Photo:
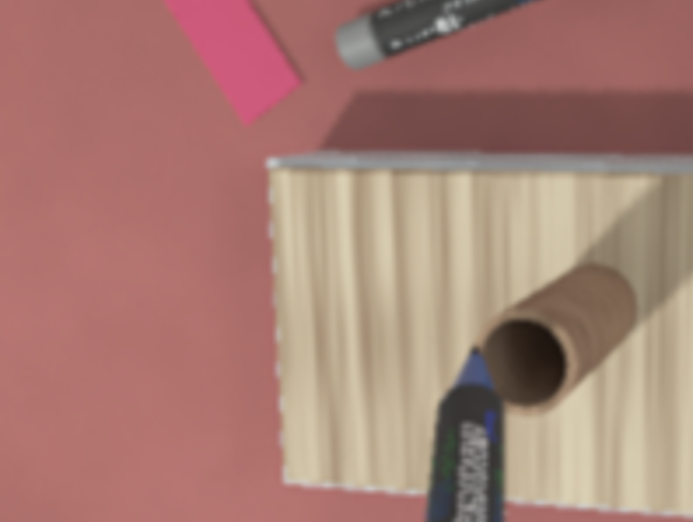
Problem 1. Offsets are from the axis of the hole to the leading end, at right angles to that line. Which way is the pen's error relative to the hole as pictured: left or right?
Left
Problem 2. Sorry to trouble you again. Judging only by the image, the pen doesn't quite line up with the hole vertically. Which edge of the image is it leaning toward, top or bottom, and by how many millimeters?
Top, 3.0 mm
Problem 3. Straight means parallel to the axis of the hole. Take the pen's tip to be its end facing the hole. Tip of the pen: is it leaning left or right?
Left.
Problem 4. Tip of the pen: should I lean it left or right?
Right.
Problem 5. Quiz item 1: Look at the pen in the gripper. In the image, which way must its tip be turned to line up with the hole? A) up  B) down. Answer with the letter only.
B
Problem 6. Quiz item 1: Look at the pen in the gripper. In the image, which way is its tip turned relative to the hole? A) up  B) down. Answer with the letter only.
A
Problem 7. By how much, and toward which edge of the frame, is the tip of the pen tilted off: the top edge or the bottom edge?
14.9° toward the top edge
